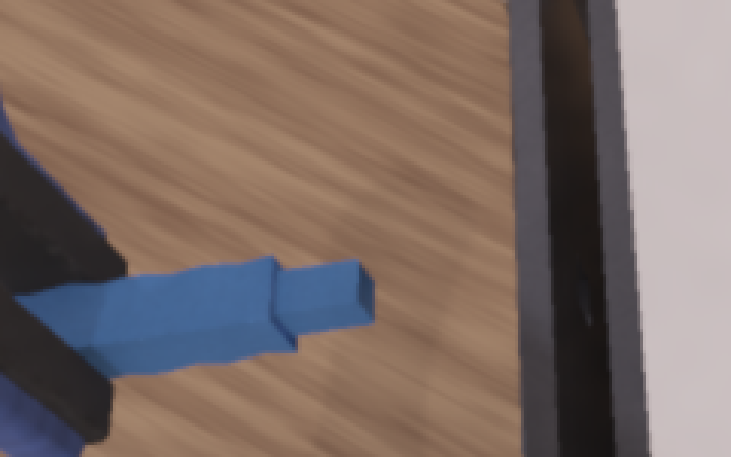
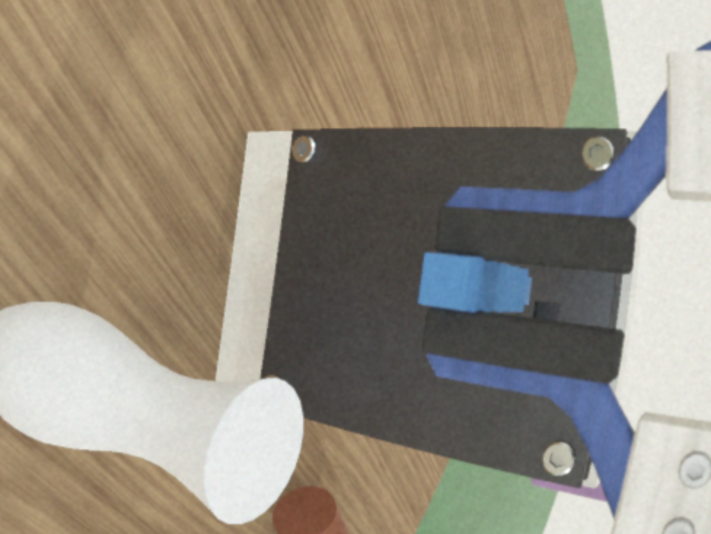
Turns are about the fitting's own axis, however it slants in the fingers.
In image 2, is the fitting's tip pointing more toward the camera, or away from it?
Away
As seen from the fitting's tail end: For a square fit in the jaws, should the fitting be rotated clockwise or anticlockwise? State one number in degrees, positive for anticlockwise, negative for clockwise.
0
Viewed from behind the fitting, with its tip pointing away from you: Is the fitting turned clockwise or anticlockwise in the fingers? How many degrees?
0°
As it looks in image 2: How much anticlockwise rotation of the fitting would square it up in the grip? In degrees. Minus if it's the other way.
0
